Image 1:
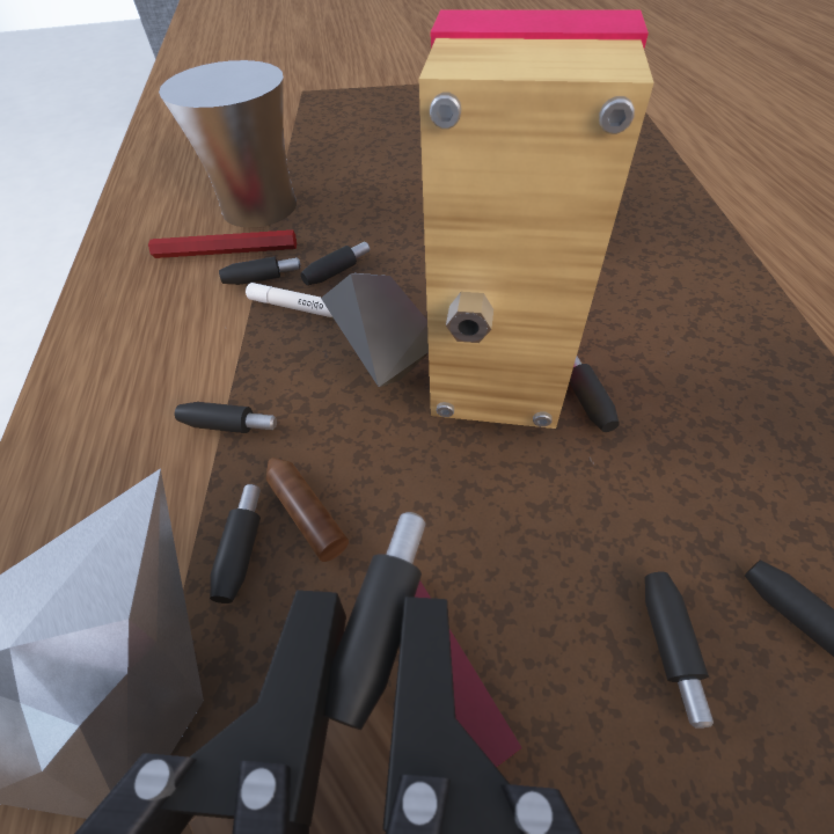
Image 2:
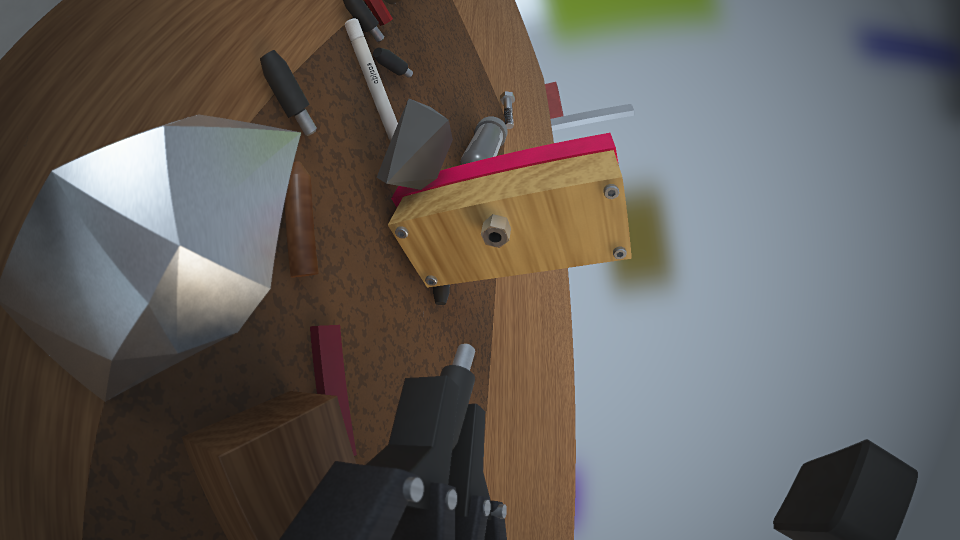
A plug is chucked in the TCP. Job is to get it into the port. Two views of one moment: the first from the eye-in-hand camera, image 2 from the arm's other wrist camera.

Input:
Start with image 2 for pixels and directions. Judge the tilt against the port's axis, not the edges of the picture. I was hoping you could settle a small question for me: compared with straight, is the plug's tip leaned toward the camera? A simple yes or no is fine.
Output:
No

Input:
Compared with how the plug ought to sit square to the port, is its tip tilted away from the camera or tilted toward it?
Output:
Away from the camera

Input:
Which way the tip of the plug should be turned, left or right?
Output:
It should be turned to the left.

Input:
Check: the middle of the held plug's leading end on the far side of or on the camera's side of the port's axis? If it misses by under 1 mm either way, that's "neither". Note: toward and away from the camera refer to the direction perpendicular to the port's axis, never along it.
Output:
Camera's side

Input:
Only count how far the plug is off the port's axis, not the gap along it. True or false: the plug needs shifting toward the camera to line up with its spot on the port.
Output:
False
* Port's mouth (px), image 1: (468, 327)
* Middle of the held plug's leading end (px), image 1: (413, 516)
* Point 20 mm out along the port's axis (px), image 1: (460, 381)
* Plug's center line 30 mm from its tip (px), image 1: (361, 668)
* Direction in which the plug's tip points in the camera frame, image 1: [0.30, -0.77, 0.57]
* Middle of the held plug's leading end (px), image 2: (467, 347)
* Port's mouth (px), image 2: (495, 237)
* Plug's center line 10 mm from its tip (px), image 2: (459, 373)
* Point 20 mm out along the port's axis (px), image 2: (488, 270)
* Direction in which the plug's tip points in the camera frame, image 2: [0.21, -0.60, 0.77]
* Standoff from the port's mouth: 59.2 mm
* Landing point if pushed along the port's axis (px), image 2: (492, 227)
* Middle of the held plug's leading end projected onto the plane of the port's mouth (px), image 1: (449, 324)
